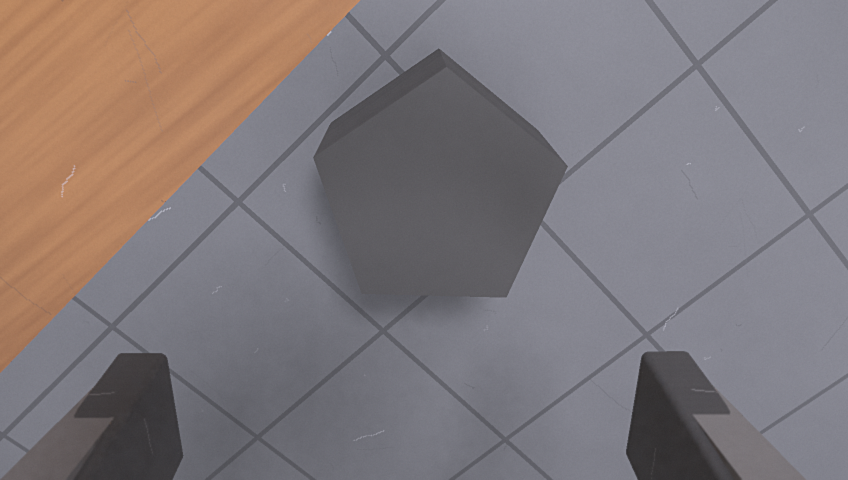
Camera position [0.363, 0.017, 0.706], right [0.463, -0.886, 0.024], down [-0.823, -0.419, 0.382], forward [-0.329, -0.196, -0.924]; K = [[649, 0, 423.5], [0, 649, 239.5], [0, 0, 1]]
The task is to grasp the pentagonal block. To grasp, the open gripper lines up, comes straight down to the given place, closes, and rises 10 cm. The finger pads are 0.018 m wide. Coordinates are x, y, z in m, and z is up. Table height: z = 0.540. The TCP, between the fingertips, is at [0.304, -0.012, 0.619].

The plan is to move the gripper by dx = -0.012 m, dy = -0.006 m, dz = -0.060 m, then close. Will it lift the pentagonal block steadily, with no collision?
No.

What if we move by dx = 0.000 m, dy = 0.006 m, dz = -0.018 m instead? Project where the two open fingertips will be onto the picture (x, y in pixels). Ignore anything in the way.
[178, 336] and [577, 335]

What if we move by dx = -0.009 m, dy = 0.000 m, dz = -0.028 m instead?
[206, 355] and [564, 354]

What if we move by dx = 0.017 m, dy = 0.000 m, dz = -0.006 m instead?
[223, 308] and [678, 308]

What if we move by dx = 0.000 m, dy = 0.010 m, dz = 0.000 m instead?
[117, 384] and [582, 382]
